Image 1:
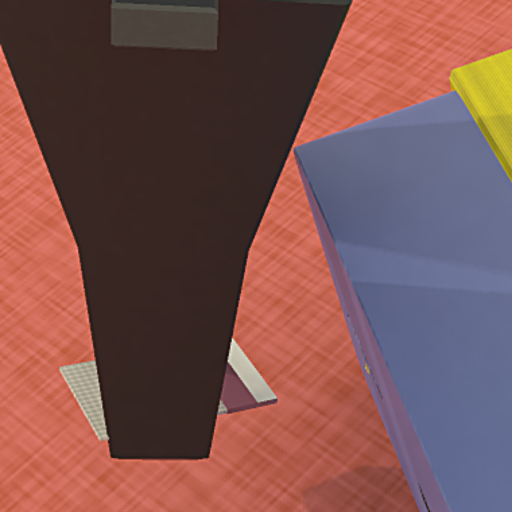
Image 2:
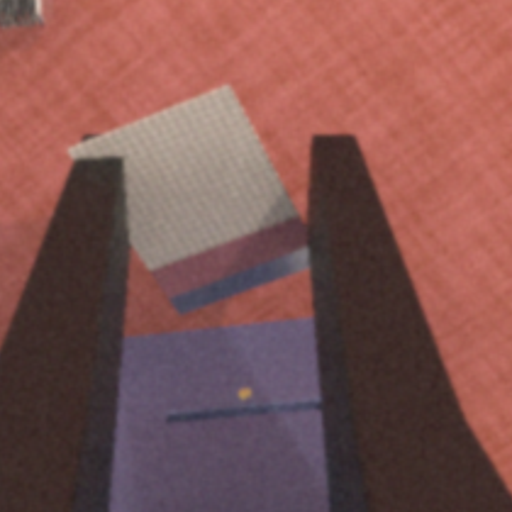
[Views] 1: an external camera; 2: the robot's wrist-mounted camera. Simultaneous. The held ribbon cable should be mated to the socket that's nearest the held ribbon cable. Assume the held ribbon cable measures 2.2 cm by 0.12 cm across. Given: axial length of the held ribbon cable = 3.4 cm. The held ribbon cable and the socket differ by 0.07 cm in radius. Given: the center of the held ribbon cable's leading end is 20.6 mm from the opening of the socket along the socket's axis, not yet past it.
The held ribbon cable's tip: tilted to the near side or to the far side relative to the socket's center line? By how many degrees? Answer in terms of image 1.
far side, 24 degrees
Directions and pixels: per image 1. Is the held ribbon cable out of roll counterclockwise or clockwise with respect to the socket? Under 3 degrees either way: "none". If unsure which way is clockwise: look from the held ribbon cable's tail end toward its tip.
counterclockwise
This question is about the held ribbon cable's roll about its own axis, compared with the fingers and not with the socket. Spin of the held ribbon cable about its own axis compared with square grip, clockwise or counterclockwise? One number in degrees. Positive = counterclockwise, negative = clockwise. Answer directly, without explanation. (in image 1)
6
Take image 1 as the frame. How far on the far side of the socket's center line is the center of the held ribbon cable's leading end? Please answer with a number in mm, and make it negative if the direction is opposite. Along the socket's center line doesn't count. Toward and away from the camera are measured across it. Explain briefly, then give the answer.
Image 1: tip at (252, 367), socket at (363, 354)
Image 2: tip at (250, 286), socket at (242, 410)
Let g be the gap along the axis, d the offset away from image 1's camera, and s the offset downward in image 1
s ≈ -5.0 mm
In image 1 it looks 20.7 mm out along the axis: 1.0 g + 0.05 d = 20.7
In image 2 it looks 4.8 mm across the axis (right is positive): 0.82 d - 0.57 s = 4.8
Solving: g = 20.6 mm, d = 2.4 mm
Answer: 2.4
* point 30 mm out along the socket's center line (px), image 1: (213, 410)
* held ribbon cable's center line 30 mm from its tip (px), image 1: (100, 398)
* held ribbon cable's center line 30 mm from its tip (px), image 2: (161, 140)
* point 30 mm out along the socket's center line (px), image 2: (203, 225)
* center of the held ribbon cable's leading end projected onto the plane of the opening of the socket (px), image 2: (276, 413)
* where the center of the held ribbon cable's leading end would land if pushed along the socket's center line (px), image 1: (354, 329)
